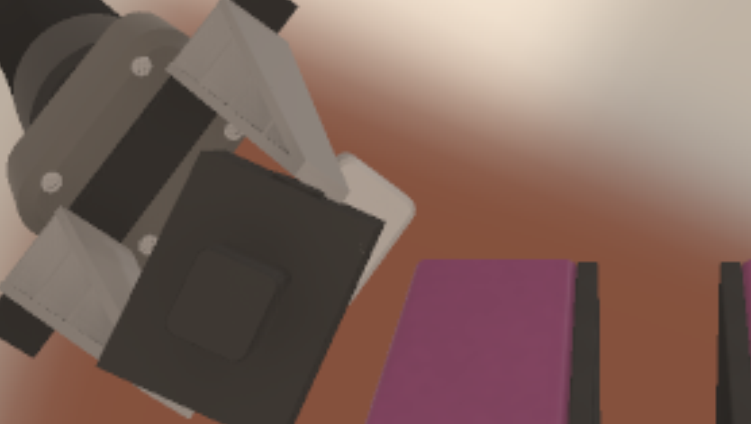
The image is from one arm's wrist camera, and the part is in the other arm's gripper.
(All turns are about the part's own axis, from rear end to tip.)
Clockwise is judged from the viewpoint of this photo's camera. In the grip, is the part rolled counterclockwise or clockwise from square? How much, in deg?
Counterclockwise, 11°
